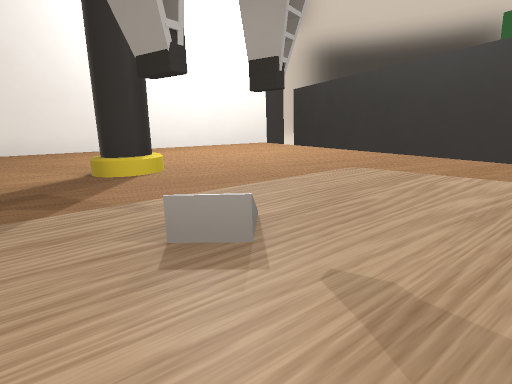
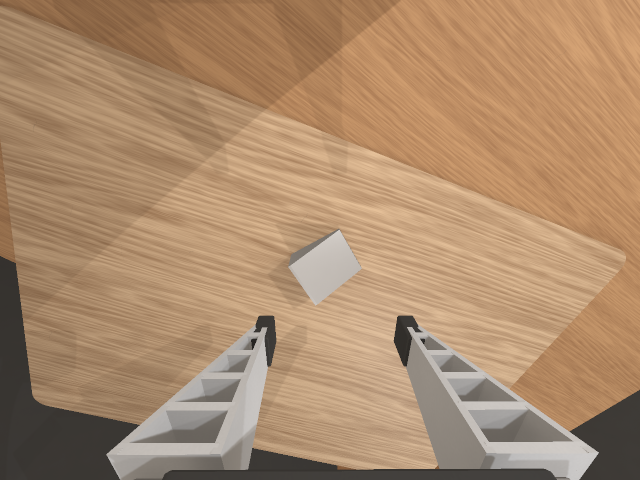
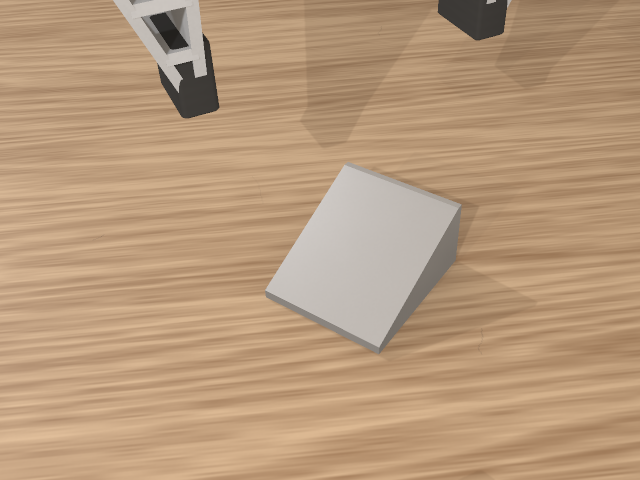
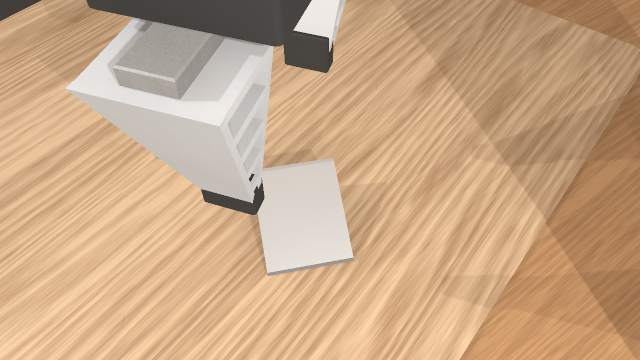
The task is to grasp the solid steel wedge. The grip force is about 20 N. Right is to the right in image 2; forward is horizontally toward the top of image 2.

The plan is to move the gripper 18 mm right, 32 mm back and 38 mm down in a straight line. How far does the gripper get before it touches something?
All the way
